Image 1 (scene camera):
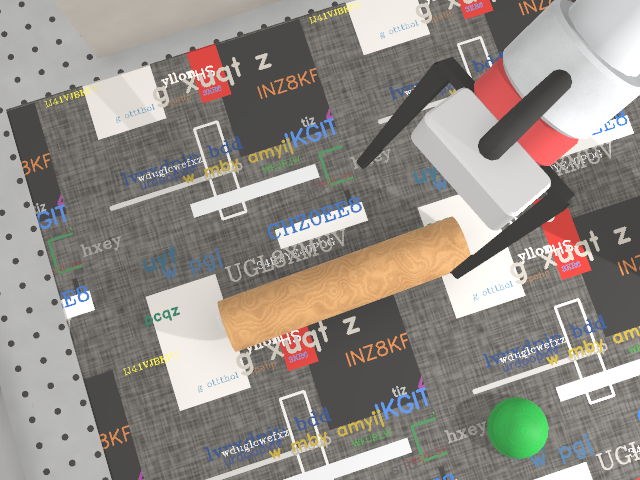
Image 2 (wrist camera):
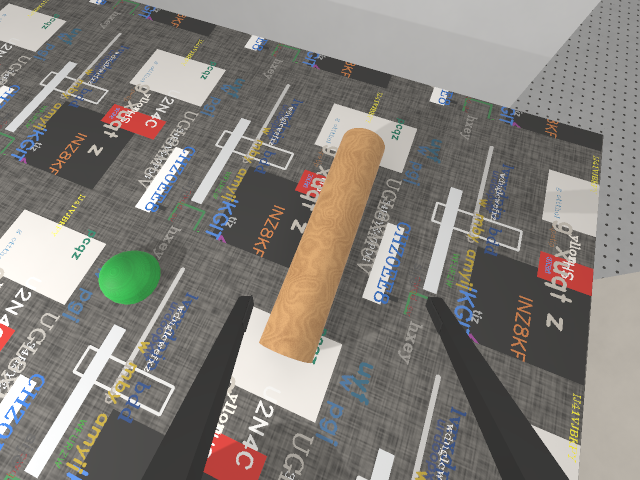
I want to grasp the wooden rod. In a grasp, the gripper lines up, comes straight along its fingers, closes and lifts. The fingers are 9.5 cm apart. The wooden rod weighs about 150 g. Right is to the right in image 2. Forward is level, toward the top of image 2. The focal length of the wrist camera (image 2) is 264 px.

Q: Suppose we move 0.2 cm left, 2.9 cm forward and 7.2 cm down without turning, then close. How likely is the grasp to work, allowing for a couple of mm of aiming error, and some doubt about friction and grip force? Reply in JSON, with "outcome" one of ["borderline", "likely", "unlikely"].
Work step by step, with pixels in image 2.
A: Open fingertips: (274, 273) and (387, 274)
Their height above the table: 0.7 cm
Way in: clear.
The fingers overlap it by 5.7 cm from their tips.
Width at the pads: 4.6 cm
Once gripped, the pads press on it about 10° from head-on.
Weight: about 150 g
Center of mass: (329, 234)
The pads can hold that.
Answer: {"outcome": "likely"}
